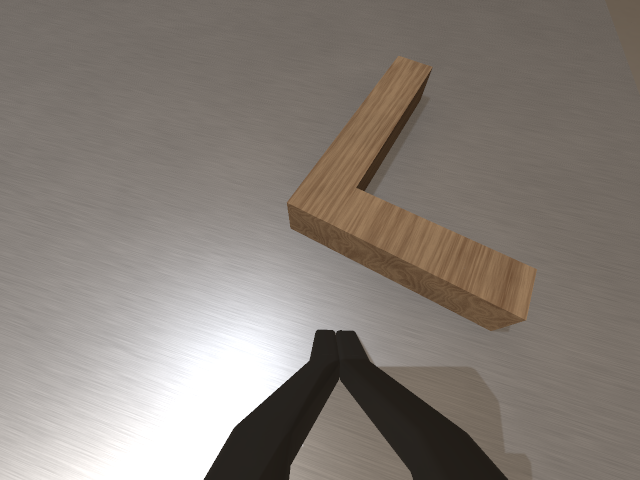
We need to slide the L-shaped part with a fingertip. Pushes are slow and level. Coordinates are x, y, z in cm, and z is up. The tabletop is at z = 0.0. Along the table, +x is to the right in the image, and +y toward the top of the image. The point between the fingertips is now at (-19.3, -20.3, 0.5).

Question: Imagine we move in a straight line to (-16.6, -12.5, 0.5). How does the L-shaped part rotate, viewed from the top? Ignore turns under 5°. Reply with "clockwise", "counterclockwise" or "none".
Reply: none
